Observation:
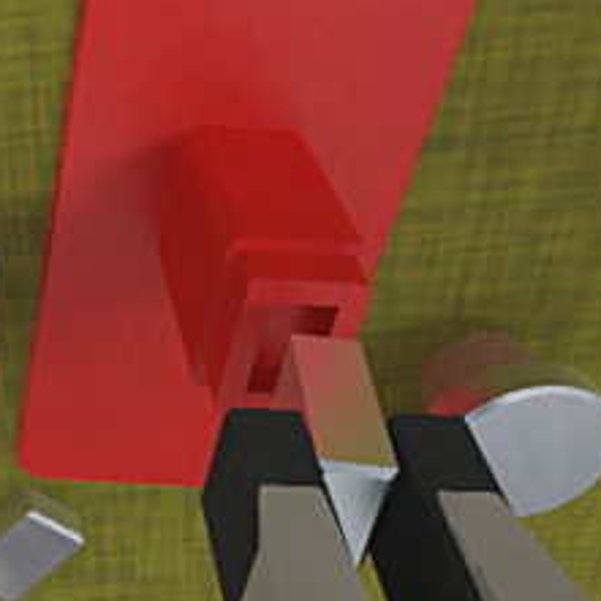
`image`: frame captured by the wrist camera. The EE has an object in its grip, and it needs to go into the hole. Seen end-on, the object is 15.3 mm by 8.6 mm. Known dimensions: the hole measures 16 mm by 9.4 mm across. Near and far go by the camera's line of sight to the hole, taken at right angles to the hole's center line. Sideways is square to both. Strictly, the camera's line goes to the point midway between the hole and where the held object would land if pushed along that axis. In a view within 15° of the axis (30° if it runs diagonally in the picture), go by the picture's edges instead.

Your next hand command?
Swing the object's rear end 6° right and 6° away from the camera, pivoting on its tip. Roll it 2° clockwise, as seen from its rear end. Shift the object 0.9 mm left and 1.7 mm away from the camera. Then guide it straight in.
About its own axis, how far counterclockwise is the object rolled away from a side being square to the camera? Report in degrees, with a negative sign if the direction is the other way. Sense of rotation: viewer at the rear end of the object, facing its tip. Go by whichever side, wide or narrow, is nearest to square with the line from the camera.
-22
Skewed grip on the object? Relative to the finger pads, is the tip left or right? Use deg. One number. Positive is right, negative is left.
8
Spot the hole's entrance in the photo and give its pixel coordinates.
(290, 350)
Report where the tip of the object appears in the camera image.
(310, 380)
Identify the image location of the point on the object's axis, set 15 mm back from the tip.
(327, 454)
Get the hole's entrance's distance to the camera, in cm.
15.6 cm
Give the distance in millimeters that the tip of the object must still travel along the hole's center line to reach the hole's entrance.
8.7 mm
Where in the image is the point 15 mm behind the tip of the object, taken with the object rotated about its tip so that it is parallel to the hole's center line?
(343, 459)
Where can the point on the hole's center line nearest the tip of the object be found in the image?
(307, 391)
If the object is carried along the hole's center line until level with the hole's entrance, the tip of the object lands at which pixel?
(293, 340)
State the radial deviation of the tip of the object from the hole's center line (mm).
1.9 mm
